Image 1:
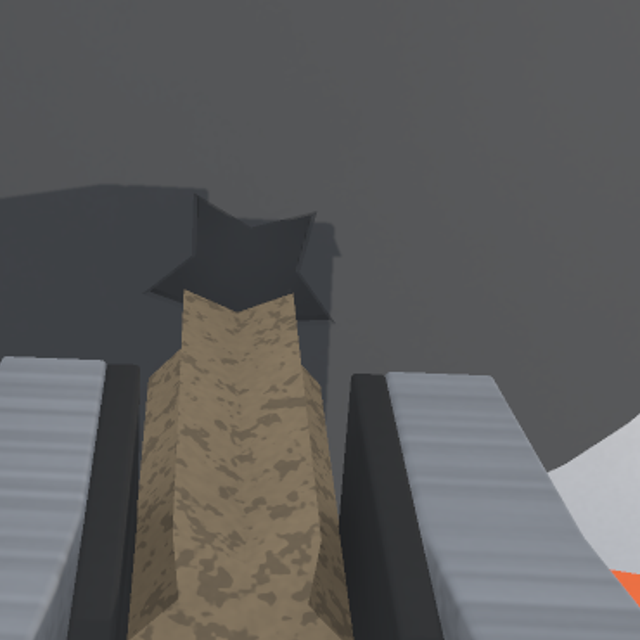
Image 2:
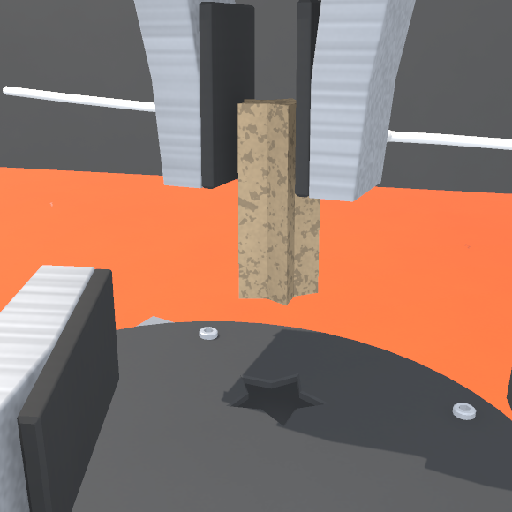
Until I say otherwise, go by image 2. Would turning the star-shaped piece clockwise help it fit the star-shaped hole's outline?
Yes.
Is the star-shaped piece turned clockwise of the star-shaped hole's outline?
No.
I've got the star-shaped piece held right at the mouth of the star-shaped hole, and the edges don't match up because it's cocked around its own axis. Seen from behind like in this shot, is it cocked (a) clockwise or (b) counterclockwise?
b
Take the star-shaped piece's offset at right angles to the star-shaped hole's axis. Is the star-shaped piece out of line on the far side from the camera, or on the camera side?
On the camera side, 2.0 mm.
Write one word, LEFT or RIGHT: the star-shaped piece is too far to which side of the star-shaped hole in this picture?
LEFT
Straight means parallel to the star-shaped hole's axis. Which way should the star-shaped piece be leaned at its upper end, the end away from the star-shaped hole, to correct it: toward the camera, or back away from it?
Toward the camera
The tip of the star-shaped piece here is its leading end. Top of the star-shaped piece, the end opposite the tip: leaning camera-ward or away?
Away
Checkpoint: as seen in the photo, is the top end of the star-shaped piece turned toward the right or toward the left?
left
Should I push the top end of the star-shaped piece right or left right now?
Right
